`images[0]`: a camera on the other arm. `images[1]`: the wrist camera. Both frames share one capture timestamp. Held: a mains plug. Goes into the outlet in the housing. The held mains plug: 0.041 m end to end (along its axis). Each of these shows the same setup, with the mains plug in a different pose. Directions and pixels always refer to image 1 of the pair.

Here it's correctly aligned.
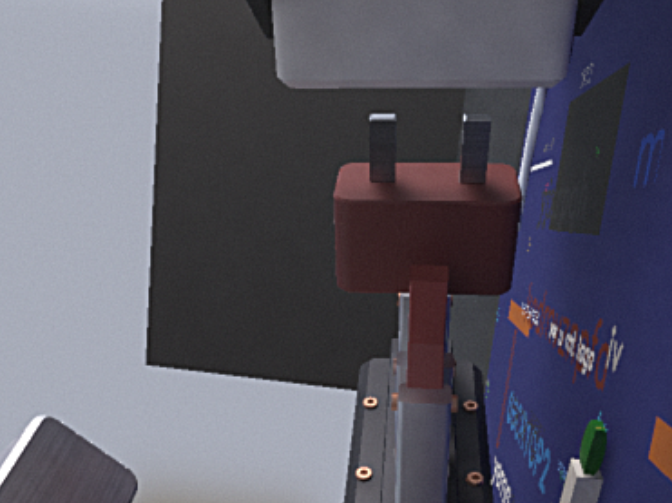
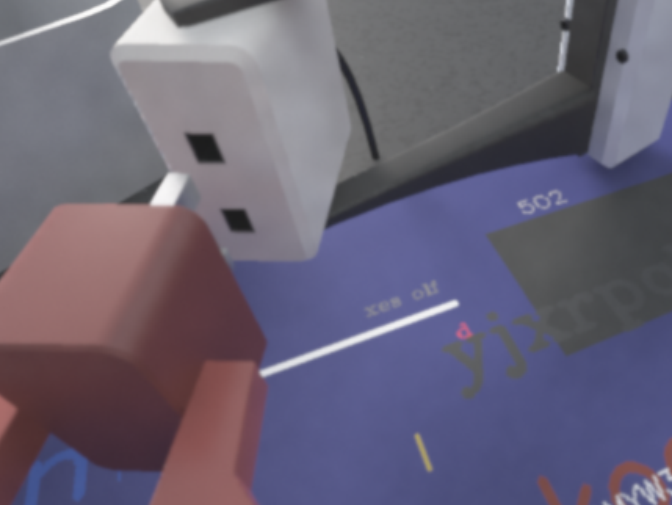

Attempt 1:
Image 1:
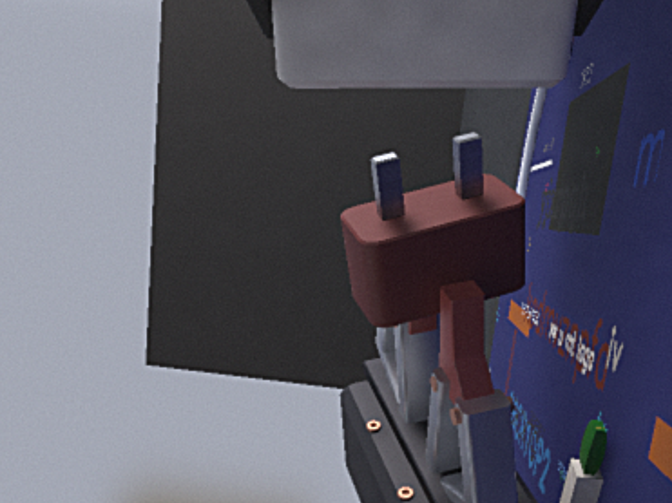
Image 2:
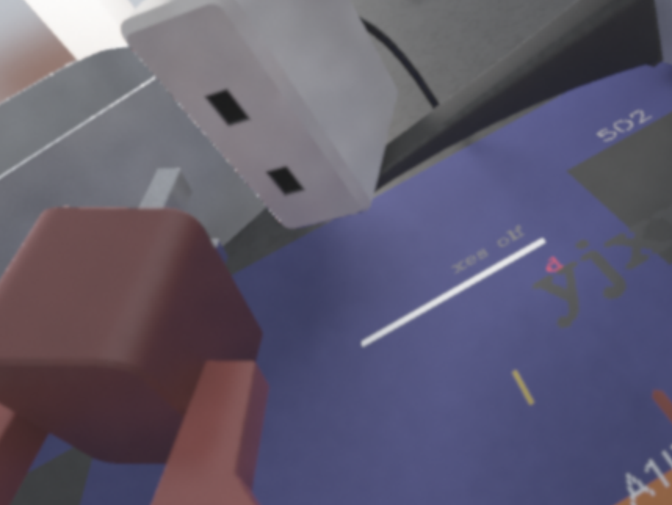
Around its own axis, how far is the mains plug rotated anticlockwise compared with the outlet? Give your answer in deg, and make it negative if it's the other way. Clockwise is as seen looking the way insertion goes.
-22
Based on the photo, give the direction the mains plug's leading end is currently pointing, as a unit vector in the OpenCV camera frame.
[-0.14, -0.79, -0.59]

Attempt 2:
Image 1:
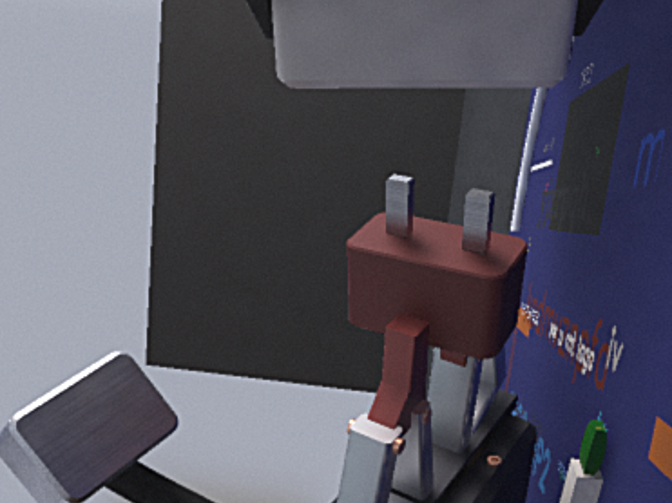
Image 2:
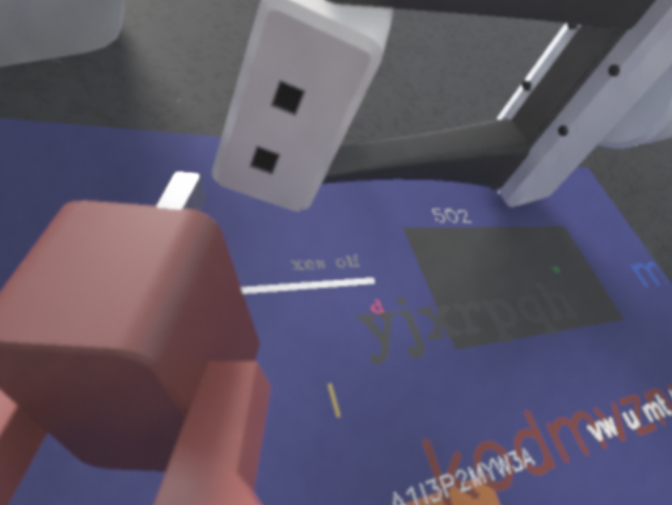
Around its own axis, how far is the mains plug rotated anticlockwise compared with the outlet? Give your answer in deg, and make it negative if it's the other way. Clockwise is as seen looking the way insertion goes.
23
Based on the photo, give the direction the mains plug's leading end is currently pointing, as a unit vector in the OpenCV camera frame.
[-0.03, -0.79, -0.61]

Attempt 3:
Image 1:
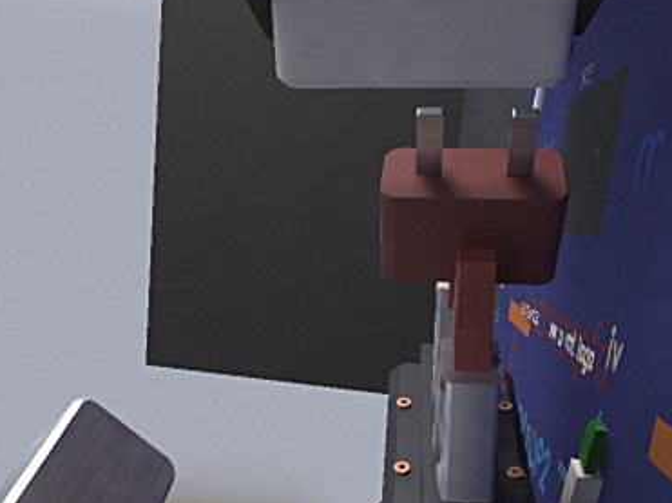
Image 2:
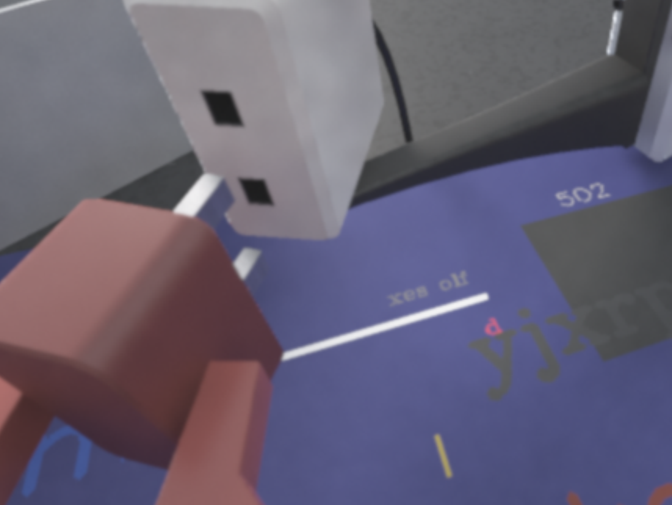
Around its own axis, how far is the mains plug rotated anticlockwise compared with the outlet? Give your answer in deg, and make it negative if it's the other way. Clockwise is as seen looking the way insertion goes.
2
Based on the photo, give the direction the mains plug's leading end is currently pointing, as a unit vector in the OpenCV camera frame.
[-0.05, -0.69, -0.72]

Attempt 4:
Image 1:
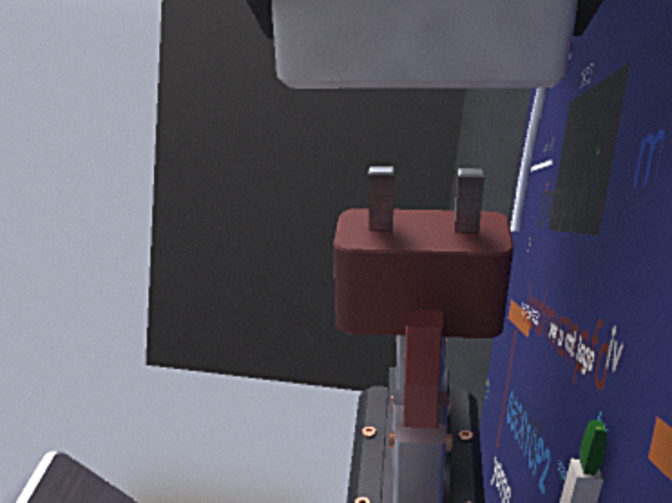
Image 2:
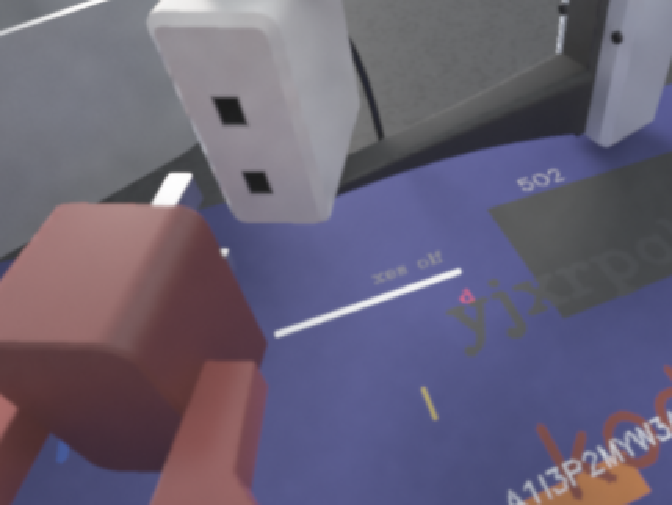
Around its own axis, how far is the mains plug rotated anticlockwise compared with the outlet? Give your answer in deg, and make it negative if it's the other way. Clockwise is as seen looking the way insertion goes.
0
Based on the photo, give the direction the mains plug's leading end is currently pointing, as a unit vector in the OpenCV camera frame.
[-0.02, -0.79, -0.61]

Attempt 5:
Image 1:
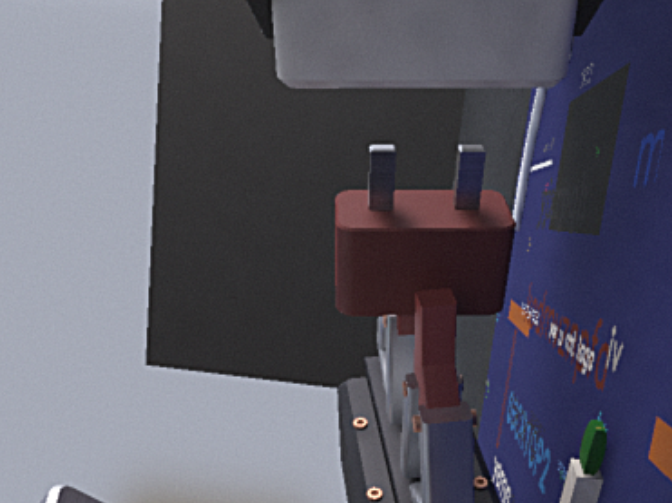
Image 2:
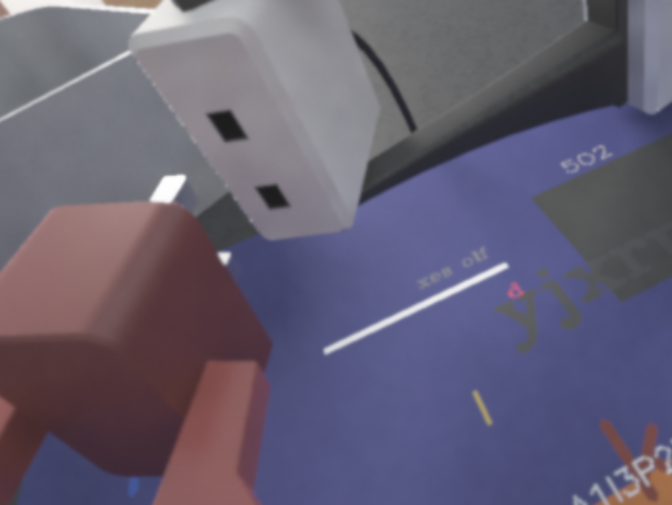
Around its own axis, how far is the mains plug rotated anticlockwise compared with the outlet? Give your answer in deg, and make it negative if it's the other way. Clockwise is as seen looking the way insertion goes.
-6
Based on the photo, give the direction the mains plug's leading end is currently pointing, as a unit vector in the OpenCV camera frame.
[0.00, -0.80, -0.60]
